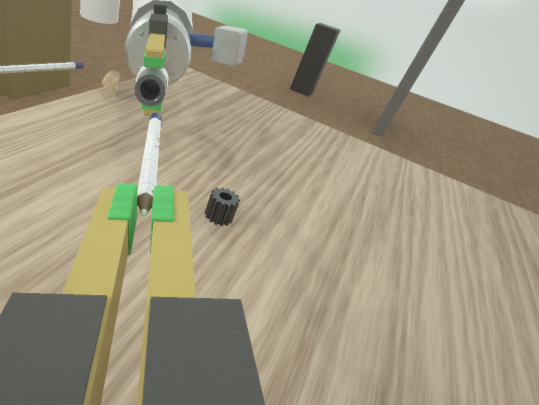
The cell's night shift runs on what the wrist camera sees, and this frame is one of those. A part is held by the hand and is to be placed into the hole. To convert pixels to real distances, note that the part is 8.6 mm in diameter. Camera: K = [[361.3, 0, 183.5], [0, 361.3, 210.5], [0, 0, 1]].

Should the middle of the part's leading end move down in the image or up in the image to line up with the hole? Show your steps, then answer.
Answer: Leading end at (155, 118), hole at (150, 90)
Gap along the axis ≈ 20.4 mm
Pushed straight in, it lands at (156, 110)
Its miss has a component of 20.1 px down in the image
Scale that way ≈ 1.4 px/mm
Offset = 20.1 / 1.4 = 14.4 mm
Answer: Up
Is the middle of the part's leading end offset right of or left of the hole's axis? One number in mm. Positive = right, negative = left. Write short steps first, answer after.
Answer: Leading end at (155, 118), hole at (150, 90)
Gap along the axis ≈ 20.4 mm
Pushed straight in, it lands at (156, 110)
Its miss has a component of 6.0 px right
Scale that way ≈ 1.37 px/mm
Offset = 6.0 / 1.37 = 4.4 mm
Answer: 4.4
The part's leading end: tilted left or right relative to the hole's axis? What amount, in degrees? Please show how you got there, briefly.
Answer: Leading end at (155, 118)
50 mm back along its center line: (152, 142)
If it were straight, that would be at (152, 142)
The difference has a component of 0.6 px right
At about 1.75 px/mm, that's 0.6 / 1.75 = 0.3 mm
Its tail end leans asin(0.3 / 50) = 0° that way
Answer: 0°
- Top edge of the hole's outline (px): (149, 80)
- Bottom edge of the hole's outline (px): (150, 100)
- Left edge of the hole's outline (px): (140, 90)
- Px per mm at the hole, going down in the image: 1.4
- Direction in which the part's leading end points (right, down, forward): [-0.03, -0.50, 0.87]
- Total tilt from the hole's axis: 0°
